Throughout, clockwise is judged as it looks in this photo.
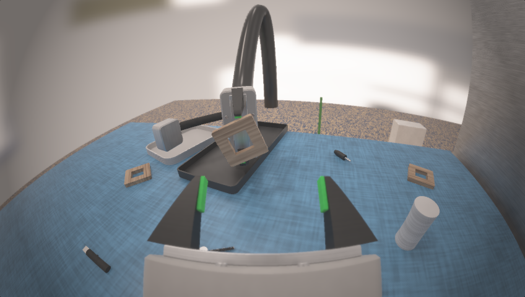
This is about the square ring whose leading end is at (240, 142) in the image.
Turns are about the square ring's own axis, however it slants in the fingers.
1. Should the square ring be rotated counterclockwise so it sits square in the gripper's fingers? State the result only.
No

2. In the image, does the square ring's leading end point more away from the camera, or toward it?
Toward

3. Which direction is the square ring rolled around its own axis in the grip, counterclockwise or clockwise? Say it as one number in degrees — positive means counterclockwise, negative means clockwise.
+21
